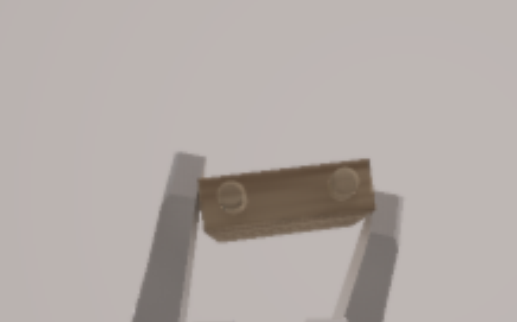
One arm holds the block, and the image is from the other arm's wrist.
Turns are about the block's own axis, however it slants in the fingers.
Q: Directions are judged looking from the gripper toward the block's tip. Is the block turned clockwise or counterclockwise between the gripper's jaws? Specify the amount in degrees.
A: clockwise, 18 degrees
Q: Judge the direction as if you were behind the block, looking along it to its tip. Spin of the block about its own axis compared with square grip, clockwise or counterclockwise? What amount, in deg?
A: clockwise, 18 degrees
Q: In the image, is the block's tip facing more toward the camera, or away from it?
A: toward
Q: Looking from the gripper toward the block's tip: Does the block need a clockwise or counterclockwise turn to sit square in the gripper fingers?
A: counterclockwise
